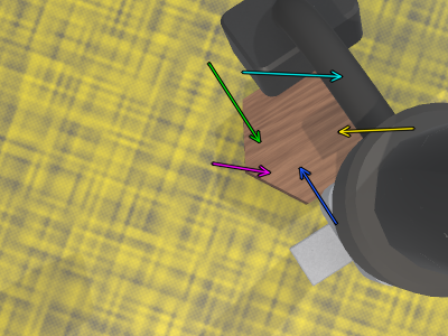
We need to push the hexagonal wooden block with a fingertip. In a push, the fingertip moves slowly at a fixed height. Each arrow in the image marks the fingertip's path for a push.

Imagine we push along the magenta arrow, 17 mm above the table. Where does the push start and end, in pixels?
From [213, 163] to [268, 172]

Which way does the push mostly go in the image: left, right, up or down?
right

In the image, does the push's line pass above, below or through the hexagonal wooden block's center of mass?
Below it

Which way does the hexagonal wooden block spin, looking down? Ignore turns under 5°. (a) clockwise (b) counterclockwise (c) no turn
b
